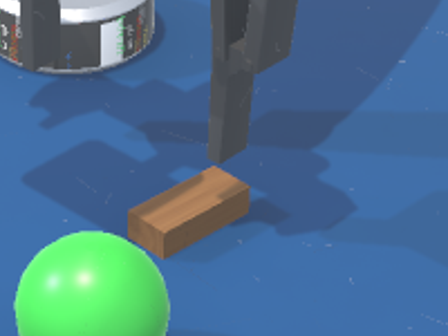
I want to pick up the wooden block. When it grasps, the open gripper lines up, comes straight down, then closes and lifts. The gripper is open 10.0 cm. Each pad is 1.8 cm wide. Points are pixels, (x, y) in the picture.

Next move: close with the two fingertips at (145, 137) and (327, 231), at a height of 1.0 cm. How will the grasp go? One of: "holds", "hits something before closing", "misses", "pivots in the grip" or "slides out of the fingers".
holds
